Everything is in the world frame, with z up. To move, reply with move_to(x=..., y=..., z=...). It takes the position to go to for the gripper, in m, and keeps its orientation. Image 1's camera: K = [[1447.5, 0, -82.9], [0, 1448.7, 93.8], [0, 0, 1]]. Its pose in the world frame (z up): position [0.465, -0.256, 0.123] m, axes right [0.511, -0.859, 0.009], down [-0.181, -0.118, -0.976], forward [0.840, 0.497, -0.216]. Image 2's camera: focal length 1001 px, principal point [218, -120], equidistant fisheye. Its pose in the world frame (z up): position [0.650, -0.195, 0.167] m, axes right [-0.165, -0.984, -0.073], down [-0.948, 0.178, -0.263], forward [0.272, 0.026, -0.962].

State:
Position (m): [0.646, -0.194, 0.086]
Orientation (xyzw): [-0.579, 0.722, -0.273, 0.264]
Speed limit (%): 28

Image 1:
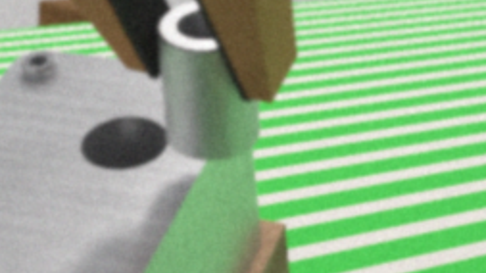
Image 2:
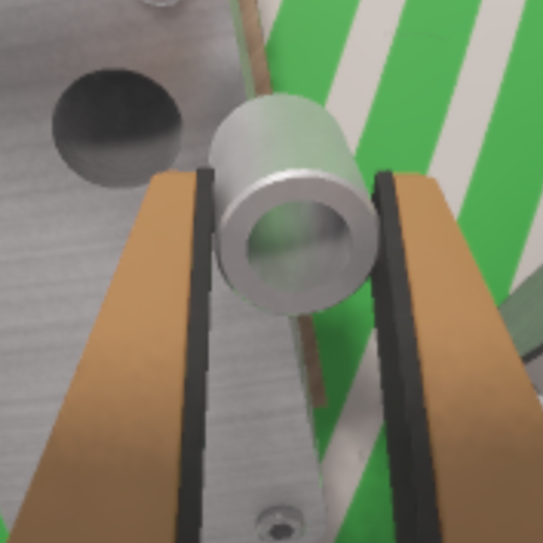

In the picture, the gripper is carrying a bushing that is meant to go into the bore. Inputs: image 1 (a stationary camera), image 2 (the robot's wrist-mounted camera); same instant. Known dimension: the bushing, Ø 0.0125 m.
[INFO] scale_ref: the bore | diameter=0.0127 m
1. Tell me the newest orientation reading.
[-0.579, 0.722, -0.273, 0.264]
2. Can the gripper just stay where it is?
move_to(x=0.646, y=-0.194, z=0.086)
